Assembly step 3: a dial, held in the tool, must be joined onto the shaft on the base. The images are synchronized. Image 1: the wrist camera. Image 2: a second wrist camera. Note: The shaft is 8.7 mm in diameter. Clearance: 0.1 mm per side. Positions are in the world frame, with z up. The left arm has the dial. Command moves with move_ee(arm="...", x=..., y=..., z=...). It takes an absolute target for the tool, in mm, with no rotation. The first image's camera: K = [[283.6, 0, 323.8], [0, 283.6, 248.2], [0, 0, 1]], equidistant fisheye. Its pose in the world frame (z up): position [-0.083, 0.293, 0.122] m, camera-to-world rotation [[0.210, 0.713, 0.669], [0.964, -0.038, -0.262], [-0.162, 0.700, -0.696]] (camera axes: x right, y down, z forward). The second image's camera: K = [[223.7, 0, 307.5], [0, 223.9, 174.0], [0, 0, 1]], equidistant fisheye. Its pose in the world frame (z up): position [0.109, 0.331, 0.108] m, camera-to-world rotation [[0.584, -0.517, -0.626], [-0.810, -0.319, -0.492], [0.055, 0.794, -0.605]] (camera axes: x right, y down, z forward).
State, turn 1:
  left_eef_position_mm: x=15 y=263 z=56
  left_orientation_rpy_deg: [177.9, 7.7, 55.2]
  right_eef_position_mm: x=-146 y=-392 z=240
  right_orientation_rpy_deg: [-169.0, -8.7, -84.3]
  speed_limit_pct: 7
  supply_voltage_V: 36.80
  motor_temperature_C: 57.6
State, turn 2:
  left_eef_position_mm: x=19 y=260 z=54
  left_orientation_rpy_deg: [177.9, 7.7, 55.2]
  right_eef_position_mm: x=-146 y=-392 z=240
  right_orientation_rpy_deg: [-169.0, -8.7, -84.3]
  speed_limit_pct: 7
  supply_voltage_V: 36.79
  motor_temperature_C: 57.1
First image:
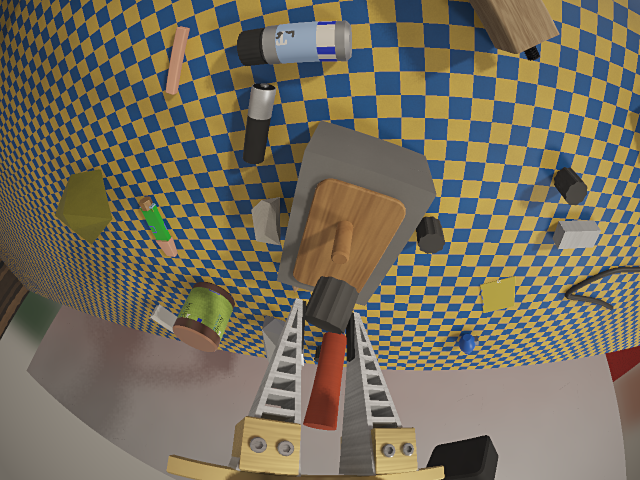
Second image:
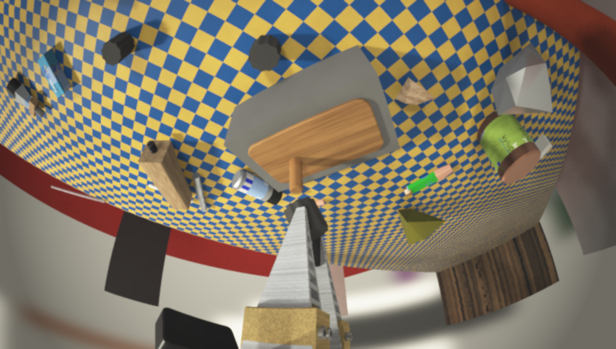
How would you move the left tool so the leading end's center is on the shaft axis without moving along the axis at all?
move_ee(arm="left", x=15, y=259, z=54)
